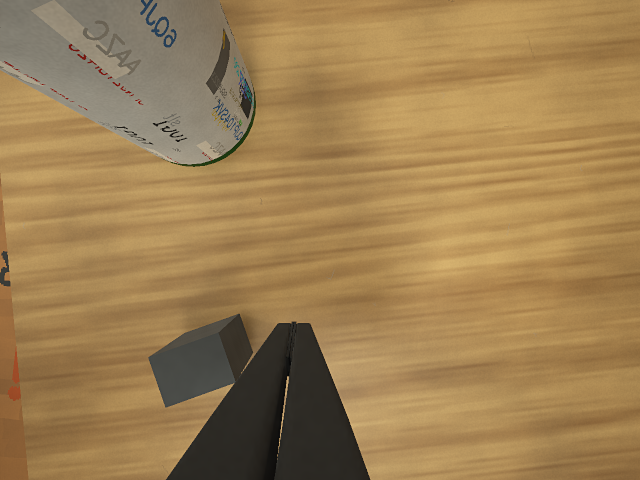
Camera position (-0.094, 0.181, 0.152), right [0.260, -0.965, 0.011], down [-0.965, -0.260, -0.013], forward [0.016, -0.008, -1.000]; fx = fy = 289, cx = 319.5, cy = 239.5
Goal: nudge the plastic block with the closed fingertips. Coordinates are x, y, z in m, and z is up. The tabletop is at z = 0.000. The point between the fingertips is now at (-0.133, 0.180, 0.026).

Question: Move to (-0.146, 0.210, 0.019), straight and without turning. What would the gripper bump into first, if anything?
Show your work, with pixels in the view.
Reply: Path of the gripper's tip: (294, 329) to (226, 336)
Height above the table: 0.026 m to 0.019 m
After 0.019 m, a finger hits the plastic block at (226, 359).
Answer: The plastic block
